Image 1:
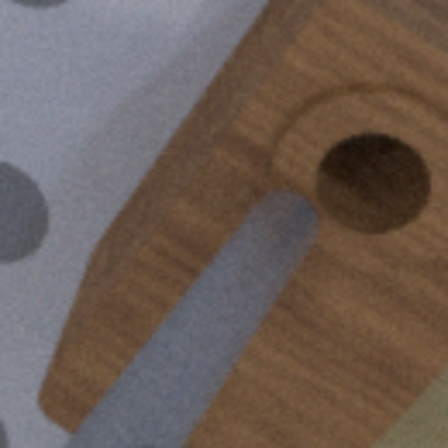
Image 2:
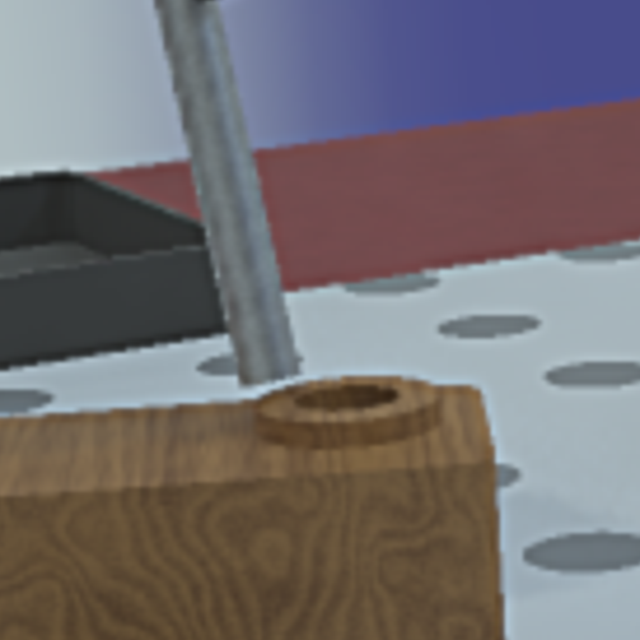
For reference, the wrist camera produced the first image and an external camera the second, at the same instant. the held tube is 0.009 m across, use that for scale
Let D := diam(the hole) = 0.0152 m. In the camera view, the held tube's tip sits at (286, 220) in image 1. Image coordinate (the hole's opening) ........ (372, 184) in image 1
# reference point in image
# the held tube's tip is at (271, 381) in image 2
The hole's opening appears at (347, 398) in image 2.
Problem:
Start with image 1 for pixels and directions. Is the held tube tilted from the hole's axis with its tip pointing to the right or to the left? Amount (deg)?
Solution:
16 deg right

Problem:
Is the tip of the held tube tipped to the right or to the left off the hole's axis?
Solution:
right
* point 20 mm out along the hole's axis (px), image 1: (383, 257)
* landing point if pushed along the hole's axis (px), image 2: (272, 392)
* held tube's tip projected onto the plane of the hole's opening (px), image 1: (286, 215)
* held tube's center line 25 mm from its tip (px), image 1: (223, 309)

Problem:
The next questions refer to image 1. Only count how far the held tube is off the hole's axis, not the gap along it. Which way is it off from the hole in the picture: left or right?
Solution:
Left

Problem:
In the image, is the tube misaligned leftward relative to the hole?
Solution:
Yes
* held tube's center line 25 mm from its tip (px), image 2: (233, 211)

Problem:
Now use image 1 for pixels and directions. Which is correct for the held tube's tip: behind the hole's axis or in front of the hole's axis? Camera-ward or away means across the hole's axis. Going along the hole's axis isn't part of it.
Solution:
behind

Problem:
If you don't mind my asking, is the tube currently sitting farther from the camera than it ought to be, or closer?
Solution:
farther
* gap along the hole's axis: 1.6 mm
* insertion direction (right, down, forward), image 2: [0.07, 0.93, 0.36]
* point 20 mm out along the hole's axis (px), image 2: (337, 260)

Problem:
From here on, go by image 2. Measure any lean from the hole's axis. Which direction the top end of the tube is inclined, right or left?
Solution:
It is inclined to the left.

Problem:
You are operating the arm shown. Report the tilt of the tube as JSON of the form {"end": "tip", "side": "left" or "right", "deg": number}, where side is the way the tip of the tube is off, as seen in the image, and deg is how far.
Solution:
{"end": "tip", "side": "right", "deg": 8}
